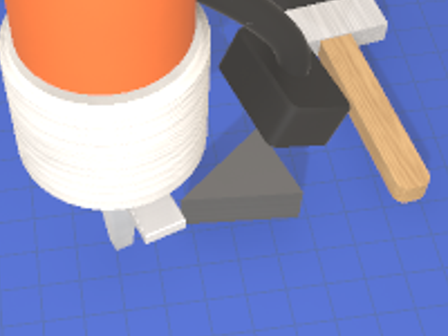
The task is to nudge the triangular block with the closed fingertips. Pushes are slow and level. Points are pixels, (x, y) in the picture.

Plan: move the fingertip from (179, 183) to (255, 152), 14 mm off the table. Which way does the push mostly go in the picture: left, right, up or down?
right

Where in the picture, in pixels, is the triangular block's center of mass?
(246, 185)

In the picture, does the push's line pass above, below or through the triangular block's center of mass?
Above it

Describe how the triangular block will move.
It slides, and turns clockwise by about 15° (seen from above).
